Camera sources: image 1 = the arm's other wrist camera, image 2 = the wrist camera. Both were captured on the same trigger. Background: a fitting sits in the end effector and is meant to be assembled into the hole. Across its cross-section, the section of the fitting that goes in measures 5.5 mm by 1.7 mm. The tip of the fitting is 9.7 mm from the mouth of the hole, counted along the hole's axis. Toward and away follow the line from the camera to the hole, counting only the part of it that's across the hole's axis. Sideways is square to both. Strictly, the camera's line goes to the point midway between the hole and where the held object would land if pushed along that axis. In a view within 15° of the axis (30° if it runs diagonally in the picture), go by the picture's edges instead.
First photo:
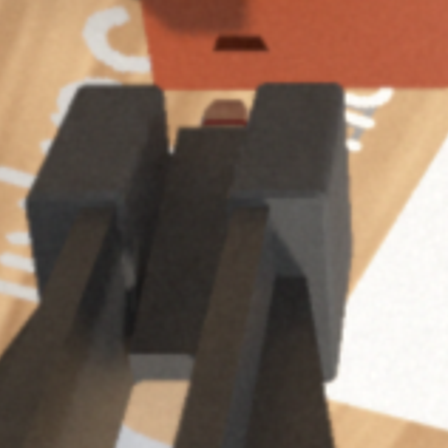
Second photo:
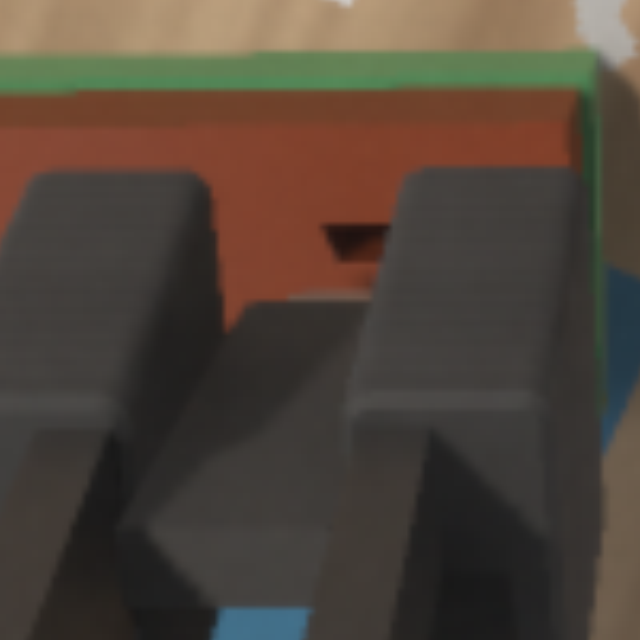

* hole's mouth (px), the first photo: [239, 43]
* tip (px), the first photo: [228, 103]
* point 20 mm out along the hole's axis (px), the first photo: [216, 173]
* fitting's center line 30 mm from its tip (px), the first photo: [188, 328]
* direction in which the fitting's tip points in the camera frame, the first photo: [0.02, -0.61, 0.80]
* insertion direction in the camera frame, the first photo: [0.02, -0.61, 0.80]
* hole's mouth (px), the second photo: [380, 243]
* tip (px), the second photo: [353, 300]
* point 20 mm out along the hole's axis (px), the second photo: [320, 369]
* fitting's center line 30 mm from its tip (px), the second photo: [245, 526]
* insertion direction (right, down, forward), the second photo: [0.02, -0.23, 0.97]
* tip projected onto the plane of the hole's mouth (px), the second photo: [380, 243]
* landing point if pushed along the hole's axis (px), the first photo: [239, 43]
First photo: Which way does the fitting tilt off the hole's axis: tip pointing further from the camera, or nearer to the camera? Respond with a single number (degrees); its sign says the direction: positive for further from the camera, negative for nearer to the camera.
0
